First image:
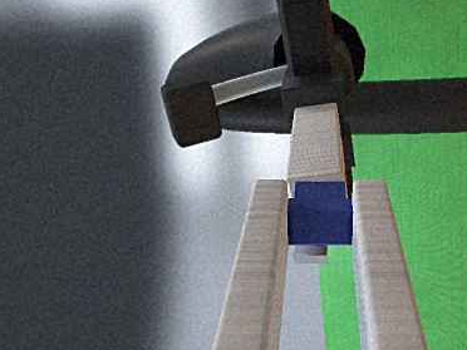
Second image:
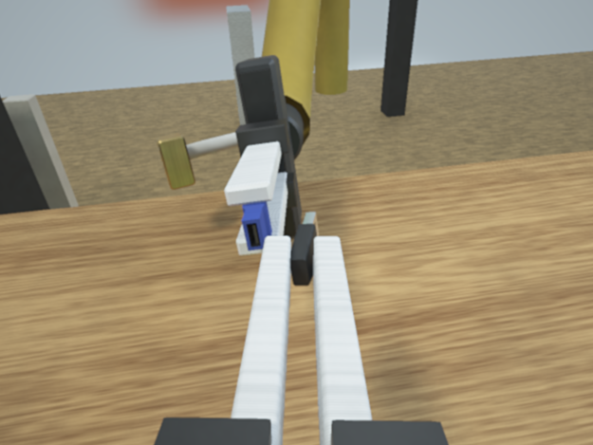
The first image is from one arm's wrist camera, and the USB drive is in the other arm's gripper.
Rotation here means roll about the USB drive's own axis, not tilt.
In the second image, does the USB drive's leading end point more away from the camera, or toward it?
away
